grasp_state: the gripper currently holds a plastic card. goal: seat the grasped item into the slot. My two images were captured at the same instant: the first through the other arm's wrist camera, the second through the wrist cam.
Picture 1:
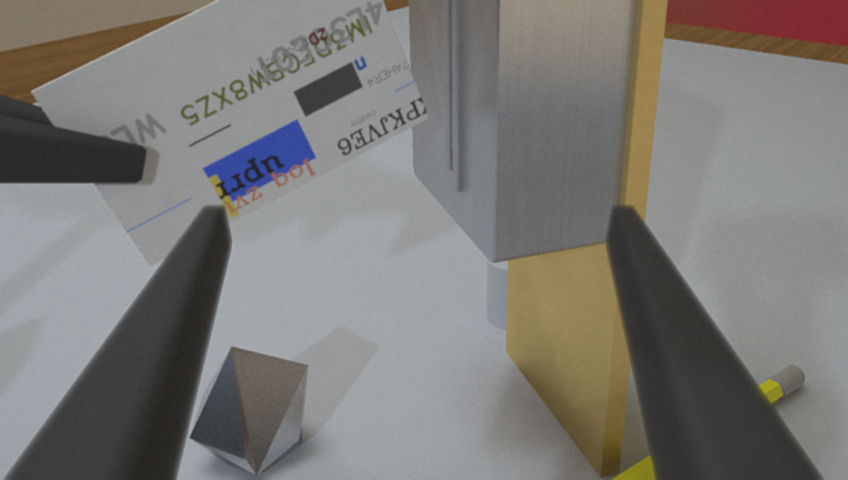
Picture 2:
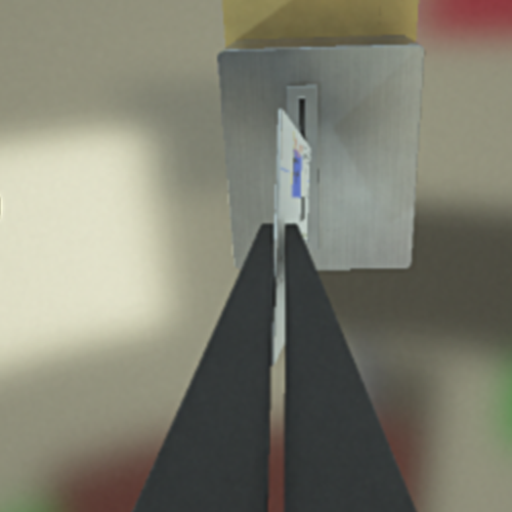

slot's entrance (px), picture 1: (449, 78)
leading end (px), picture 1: (395, 31)
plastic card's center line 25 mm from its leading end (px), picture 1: (311, 74)
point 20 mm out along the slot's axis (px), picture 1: (379, 86)
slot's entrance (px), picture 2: (303, 173)
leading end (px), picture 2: (306, 224)
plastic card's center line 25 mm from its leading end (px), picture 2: (300, 227)
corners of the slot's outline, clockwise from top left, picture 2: (298, 99), (304, 98), (307, 240), (302, 240)
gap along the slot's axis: 1.49 cm
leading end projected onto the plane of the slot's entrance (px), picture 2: (306, 208)
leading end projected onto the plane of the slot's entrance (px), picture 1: (448, 26)

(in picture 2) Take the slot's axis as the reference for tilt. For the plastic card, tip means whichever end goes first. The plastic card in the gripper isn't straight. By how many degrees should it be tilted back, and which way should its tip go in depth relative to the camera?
20°, tip toward the camera

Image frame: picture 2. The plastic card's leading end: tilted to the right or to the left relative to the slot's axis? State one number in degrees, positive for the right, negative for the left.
4

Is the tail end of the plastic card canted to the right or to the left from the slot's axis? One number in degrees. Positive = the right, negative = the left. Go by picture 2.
-4

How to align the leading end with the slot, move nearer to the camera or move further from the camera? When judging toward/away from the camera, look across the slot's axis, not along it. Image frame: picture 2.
nearer

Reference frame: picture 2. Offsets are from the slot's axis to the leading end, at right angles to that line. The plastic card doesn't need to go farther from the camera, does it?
No, it doesn't.

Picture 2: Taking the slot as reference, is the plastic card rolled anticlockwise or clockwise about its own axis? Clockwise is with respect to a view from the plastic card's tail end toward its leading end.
clockwise

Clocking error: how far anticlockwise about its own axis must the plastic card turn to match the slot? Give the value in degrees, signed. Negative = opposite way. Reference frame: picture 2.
2

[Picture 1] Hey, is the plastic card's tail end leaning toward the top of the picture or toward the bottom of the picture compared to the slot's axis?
down

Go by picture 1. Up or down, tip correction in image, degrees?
Down 21°
